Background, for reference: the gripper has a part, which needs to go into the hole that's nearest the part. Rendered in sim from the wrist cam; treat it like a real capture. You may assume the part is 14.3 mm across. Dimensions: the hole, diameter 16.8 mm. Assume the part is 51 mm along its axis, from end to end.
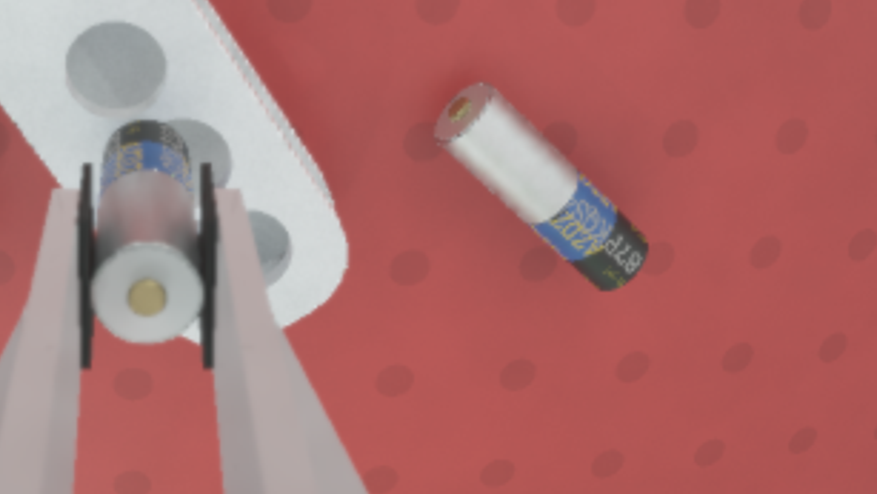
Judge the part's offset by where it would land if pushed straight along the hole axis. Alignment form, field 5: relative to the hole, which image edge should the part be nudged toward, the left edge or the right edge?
Right edge

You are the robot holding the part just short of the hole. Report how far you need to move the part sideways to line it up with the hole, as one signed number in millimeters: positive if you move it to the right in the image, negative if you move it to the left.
+5.9 mm

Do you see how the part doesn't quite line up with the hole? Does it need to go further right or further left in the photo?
It needs to go further right.

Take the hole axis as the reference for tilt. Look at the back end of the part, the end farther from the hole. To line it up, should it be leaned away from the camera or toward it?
Away

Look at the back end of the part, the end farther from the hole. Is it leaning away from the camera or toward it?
Toward it

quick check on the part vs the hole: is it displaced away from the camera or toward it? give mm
toward the camera, 1.9 mm

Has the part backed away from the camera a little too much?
No
